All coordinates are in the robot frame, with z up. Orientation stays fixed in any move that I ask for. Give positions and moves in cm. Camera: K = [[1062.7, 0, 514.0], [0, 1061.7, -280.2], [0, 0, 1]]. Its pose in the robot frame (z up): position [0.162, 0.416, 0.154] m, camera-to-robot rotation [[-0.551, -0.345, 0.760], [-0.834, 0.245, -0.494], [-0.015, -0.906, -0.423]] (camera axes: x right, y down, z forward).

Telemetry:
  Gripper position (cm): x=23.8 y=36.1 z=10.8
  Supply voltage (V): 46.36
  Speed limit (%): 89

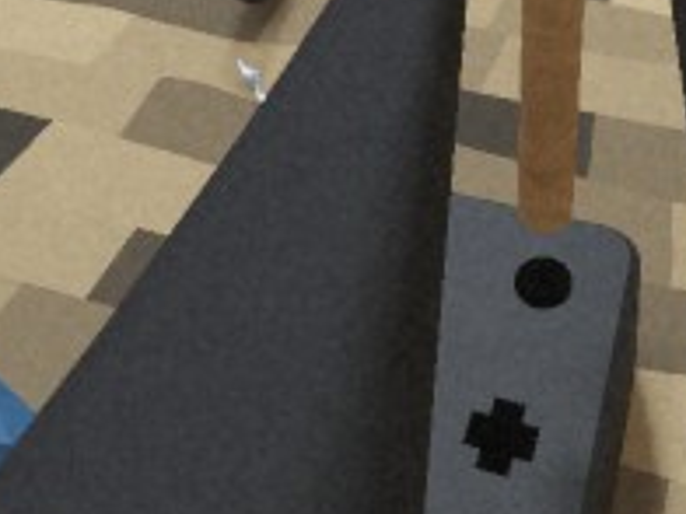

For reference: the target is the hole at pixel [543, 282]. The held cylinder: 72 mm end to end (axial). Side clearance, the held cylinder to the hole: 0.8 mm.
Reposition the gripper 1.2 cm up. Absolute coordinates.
x=23.8 y=36.1 z=12.0
